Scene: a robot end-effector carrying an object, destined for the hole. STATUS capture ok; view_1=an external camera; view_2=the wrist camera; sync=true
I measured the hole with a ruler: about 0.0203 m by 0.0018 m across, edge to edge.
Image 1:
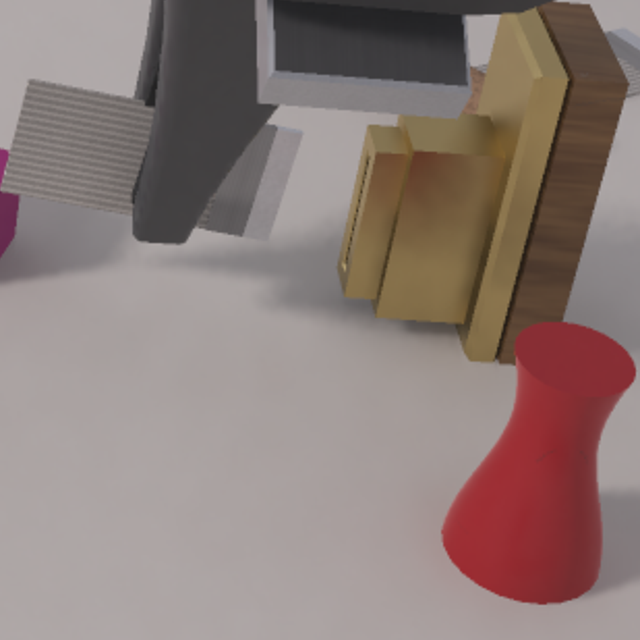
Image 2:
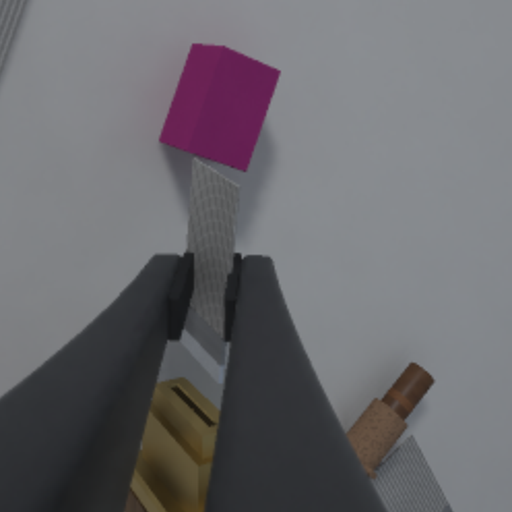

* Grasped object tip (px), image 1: [284, 186]
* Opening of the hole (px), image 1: [355, 211]
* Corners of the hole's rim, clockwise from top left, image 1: [367, 152], [369, 158], [344, 269], [343, 262]
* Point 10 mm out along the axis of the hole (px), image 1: [291, 206]
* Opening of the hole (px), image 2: [192, 404]
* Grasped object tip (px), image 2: [199, 360]
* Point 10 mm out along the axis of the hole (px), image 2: [192, 361]
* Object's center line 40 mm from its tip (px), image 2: [214, 180]
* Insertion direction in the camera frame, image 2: [-0.01, 0.98, 0.18]
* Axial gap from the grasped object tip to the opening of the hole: 11.6 mm
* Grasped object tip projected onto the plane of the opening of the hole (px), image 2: [199, 410]
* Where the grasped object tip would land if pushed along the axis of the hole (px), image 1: [359, 192]
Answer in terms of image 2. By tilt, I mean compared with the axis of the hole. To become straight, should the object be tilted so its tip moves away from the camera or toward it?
It should be tilted so its tip moves toward the camera.
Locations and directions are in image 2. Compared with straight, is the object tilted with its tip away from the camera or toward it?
It's tilted with its tip away from the camera.
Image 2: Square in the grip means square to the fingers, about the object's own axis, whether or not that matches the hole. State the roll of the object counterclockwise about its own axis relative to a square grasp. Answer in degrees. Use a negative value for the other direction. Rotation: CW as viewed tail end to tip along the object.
+31
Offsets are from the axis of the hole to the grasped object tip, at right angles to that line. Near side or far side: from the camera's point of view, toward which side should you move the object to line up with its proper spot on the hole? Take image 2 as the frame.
Far side
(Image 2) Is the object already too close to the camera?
Yes
